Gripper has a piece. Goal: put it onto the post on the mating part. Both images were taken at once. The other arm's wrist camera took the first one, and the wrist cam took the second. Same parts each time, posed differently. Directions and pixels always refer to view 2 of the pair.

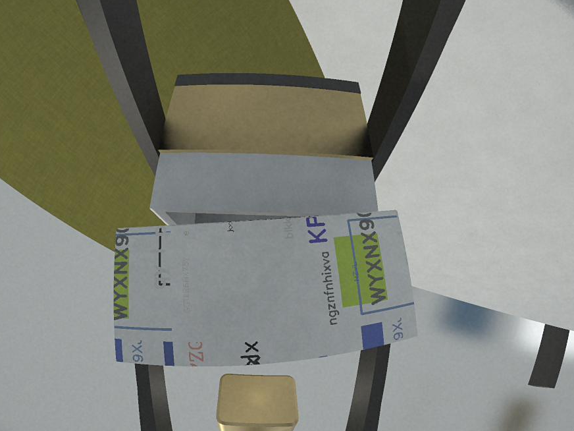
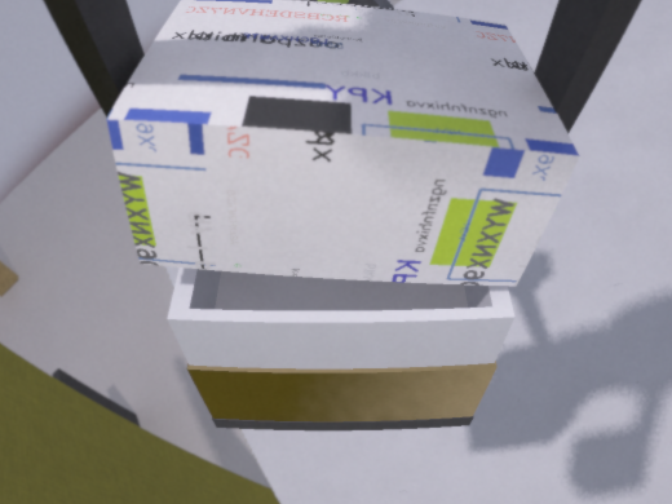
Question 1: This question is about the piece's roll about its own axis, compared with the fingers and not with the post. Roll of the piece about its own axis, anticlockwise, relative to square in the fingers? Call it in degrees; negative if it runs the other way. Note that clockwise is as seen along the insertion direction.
0
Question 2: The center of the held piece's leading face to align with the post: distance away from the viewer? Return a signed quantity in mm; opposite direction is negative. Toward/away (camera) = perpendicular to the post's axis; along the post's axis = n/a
-7
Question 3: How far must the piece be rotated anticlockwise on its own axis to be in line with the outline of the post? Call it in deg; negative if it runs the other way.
0
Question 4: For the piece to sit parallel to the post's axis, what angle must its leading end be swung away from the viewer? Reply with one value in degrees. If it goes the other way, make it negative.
1
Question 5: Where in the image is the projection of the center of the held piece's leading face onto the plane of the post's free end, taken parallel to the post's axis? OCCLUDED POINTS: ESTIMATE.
(333, 210)

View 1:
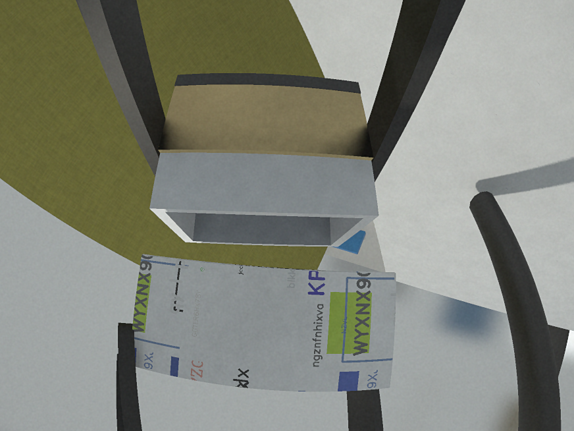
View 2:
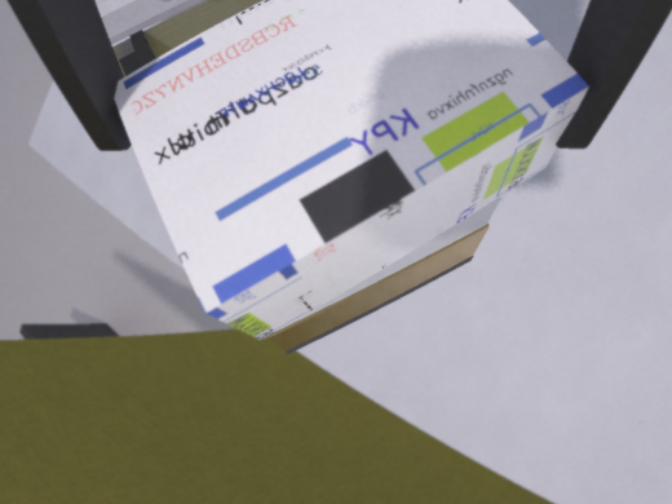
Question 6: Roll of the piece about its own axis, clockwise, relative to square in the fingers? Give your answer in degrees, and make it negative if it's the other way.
-30
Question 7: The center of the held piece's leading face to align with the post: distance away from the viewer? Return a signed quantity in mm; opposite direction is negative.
2
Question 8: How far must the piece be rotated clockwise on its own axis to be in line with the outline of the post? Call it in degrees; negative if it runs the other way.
3
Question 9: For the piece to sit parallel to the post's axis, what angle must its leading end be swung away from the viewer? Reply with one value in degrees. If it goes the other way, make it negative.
-1
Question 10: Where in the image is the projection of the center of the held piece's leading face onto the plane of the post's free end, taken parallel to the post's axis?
(355, 190)

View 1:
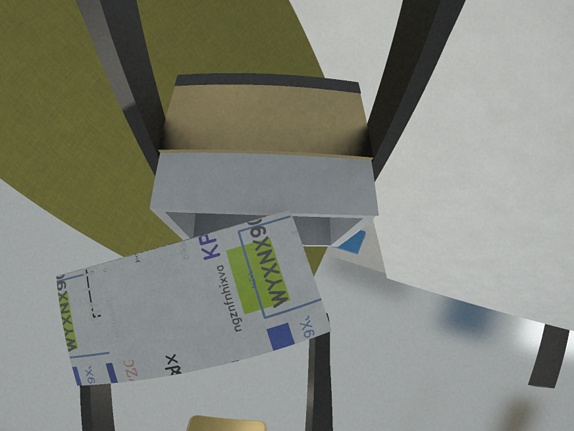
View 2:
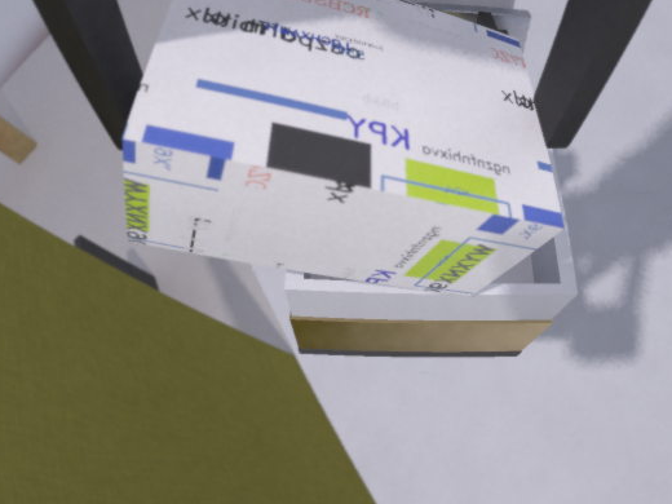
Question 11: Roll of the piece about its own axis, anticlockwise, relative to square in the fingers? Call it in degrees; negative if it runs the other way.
-2
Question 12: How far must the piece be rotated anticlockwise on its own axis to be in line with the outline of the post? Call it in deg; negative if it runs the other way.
-1
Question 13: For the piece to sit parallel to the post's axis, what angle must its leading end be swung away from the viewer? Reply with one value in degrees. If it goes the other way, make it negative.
3
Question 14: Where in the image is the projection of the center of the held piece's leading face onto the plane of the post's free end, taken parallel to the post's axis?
(318, 200)

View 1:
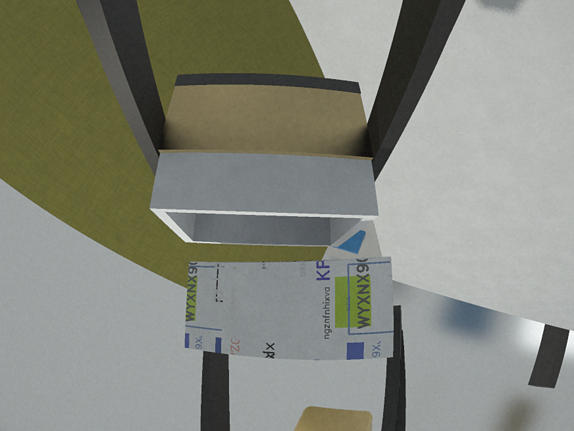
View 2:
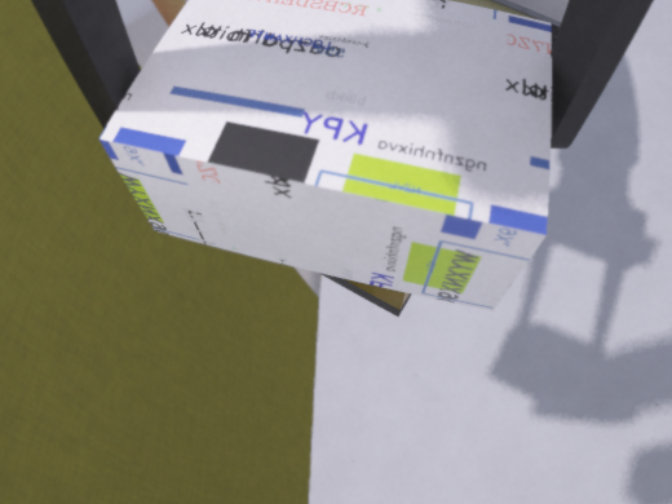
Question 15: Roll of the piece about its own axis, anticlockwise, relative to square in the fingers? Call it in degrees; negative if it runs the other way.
-15
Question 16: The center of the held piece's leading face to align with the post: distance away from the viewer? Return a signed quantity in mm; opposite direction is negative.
21
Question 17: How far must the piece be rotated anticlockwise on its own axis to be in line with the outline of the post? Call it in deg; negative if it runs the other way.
-17
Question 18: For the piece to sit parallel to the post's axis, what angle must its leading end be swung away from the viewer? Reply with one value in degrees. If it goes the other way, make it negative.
0
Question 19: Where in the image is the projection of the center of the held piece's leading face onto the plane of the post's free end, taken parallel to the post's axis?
(345, 198)
